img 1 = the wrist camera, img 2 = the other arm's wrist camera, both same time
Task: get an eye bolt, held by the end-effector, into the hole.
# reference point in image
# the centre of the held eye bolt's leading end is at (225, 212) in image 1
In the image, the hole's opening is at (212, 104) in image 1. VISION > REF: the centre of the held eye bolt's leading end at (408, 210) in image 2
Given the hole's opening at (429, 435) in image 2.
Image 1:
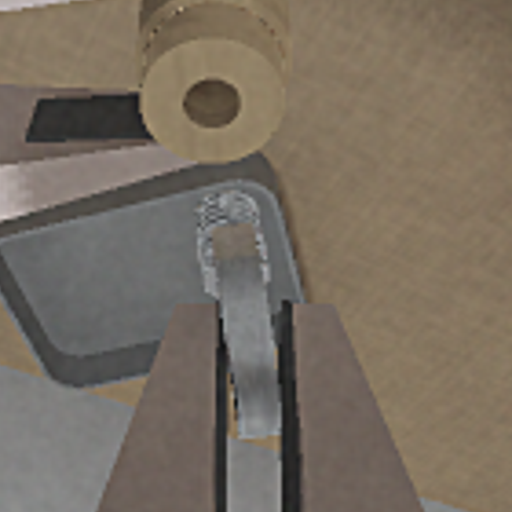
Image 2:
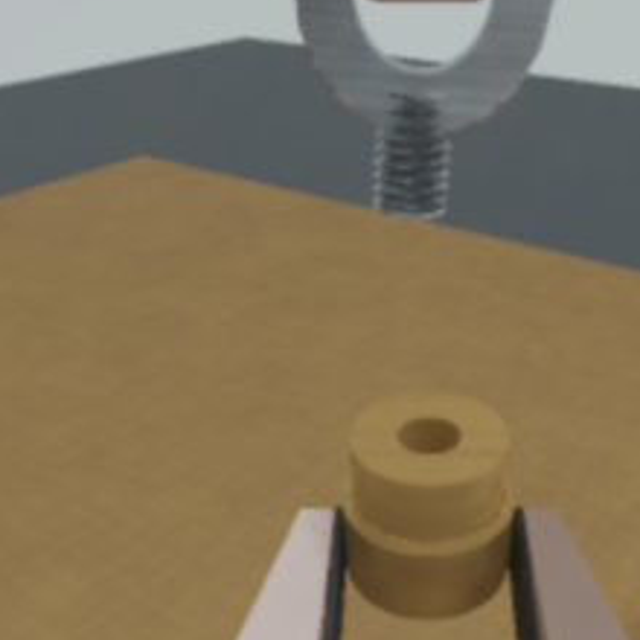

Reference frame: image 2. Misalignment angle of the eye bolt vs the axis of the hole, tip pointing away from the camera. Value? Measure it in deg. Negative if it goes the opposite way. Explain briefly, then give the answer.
Tip at (408, 210)
10 mm back along its center line: (416, 104)
If it were straight, that would be at (408, 106)
The difference has a component of 3.5 px away from the camera
At about 3.05 px/mm, that's 3.5 / 3.05 = 1.1 mm
Its rear end leans asin(1.1 / 10) = 6° that way, so its tip points toward the camera
=> -6

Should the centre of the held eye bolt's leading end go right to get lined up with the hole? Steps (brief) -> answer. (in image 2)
Tip at (408, 210), hole at (429, 435)
Gap along the axis ≈ 27.6 mm
Pushed straight in, it lands at (409, 424)
Its miss has a component of 19.7 px left
Scale that way ≈ 7.64 px/mm
Offset = 19.7 / 7.64 = 2.6 mm
=> yes

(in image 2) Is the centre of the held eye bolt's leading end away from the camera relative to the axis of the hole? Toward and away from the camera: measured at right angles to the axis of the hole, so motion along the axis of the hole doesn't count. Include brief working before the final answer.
Image 2: tip at (408, 210), hole at (429, 435)
Image 1: tip at (225, 212), hole at (212, 104)
Let g be the gap along the axis, d the offset away from image 2's camera, and s the offset to the right in image 2
s ≈ -2.6 mm
In image 2 it looks 23.9 mm out along the axis: 0.82 g + 0.58 d + 0.01 s = 23.9
In image 1 it looks 2.0 mm across the axis (right is positive): 0.99 d + 0.11 s = 2.0
Solving: g = 27.5 mm, d = 2.3 mm
=> yes

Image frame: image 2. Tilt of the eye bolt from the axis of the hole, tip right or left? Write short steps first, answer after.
Tip at (408, 210)
10 mm back along its center line: (416, 104)
If it were straight, that would be at (408, 106)
The difference has a component of 7.3 px right
At about 10.03 px/mm, that's 7.3 / 10.03 = 0.7 mm
Its rear end leans asin(0.7 / 10) = 4° that way, so its tip points left
=> left
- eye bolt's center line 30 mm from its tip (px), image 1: (257, 405)
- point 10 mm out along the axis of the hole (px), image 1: (211, 145)
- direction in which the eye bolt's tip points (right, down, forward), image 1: [-0.09, -0.80, 0.60]
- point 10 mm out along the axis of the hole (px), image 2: (430, 366)
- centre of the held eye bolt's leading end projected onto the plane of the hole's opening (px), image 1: (227, 87)

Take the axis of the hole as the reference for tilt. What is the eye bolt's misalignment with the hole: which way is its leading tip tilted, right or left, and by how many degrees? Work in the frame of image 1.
Left, 7 degrees

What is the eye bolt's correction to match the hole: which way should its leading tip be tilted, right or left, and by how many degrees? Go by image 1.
Right, 7 degrees
